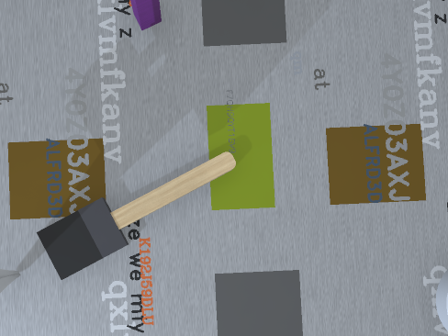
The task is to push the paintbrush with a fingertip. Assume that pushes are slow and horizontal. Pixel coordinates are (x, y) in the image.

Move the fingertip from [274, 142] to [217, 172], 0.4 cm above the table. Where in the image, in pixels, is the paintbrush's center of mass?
[120, 218]

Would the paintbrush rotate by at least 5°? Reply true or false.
false
